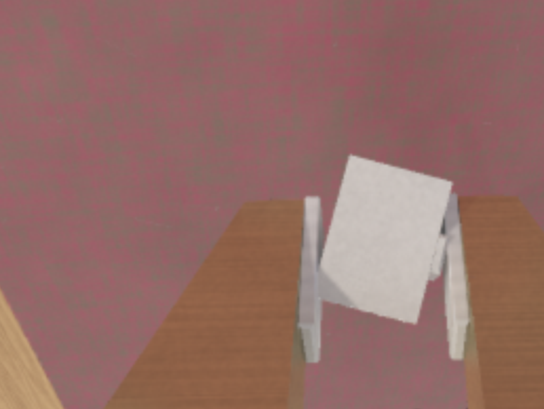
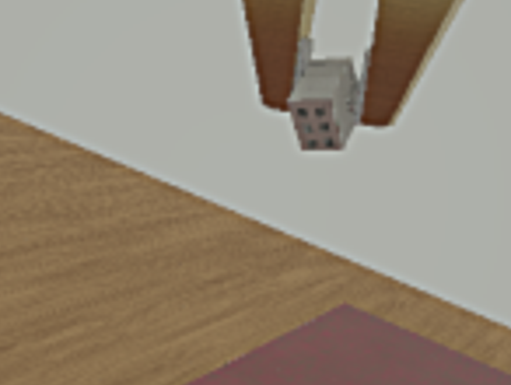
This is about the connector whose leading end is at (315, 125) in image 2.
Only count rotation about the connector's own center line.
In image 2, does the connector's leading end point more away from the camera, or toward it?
toward
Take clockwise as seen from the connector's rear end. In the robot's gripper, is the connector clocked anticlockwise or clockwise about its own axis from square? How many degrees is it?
clockwise, 16 degrees
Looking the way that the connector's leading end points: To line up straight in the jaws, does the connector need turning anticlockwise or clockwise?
anticlockwise
